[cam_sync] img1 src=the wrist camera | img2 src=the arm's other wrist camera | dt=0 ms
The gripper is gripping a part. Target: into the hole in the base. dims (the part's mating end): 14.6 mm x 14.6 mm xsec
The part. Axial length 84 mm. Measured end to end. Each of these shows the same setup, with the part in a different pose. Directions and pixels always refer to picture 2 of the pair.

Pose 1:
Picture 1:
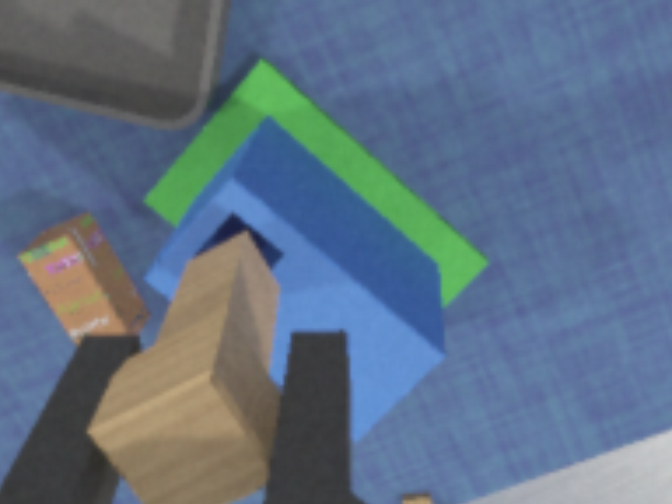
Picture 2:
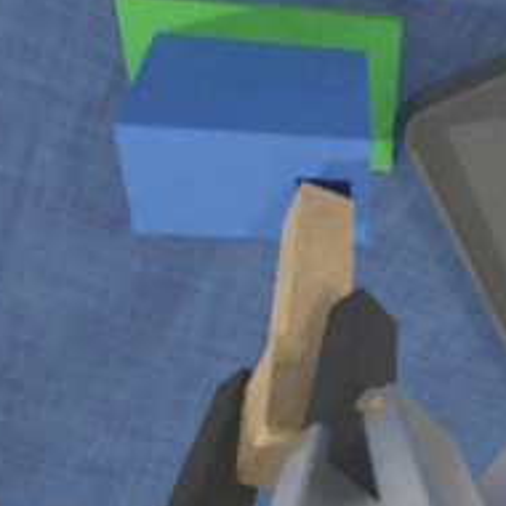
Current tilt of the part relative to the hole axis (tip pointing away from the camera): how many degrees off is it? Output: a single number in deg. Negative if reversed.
-5
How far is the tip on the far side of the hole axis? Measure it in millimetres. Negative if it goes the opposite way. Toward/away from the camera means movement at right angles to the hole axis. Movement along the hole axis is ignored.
-1
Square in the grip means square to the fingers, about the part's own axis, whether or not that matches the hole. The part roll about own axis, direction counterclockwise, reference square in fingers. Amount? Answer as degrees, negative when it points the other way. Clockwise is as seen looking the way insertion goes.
25
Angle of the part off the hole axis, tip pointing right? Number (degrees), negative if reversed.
1
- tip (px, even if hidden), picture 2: (319, 209)
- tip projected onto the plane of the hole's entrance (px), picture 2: (319, 197)
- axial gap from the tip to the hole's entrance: 6 mm

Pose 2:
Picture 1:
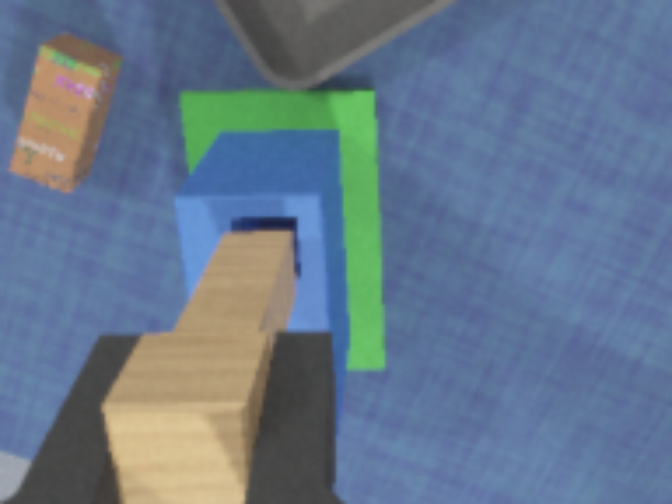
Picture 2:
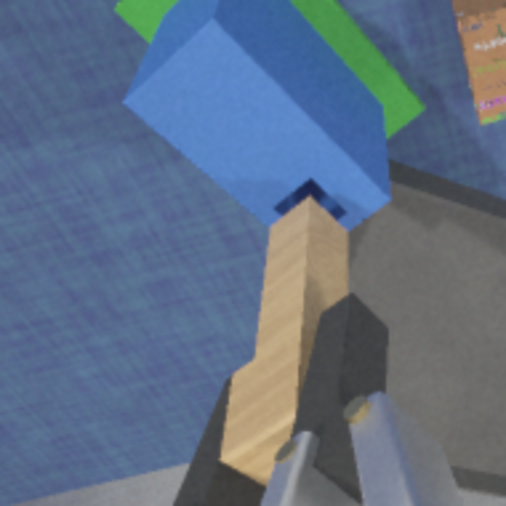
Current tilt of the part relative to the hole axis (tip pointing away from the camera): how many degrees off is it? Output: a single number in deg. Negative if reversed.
0
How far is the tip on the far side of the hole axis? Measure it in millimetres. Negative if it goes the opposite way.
0
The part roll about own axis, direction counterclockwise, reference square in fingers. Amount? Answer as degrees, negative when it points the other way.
0
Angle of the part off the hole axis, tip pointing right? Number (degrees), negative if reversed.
0
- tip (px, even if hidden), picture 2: (309, 226)
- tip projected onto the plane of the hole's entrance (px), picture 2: (310, 210)
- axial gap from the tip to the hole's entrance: 8 mm
